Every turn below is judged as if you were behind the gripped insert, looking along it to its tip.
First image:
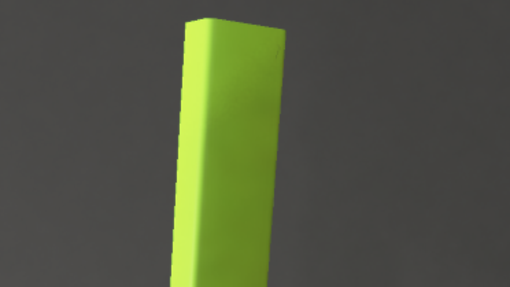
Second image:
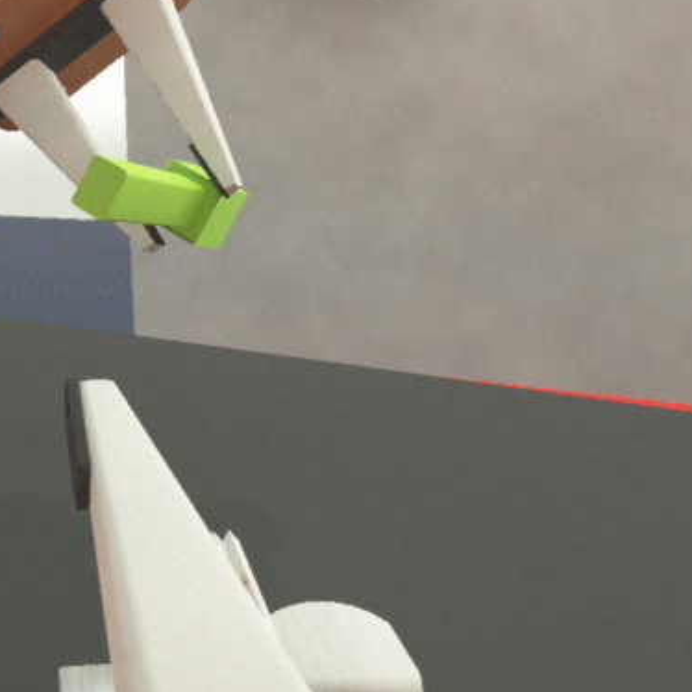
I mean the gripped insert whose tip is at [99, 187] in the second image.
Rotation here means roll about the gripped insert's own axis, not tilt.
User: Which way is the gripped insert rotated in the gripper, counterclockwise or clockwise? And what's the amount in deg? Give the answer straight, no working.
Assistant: Clockwise, 24°
